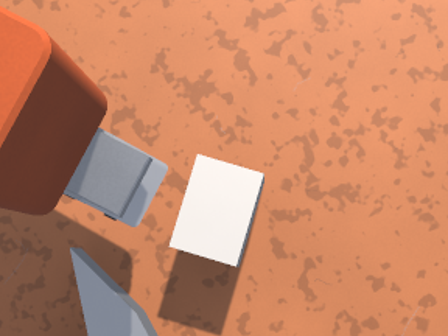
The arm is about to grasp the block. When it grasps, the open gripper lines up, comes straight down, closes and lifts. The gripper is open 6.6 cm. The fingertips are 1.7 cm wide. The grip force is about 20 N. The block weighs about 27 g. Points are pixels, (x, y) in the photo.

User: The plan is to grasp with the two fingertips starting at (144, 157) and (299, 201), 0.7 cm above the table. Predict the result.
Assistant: It's held firmly, and lifts cleanly.
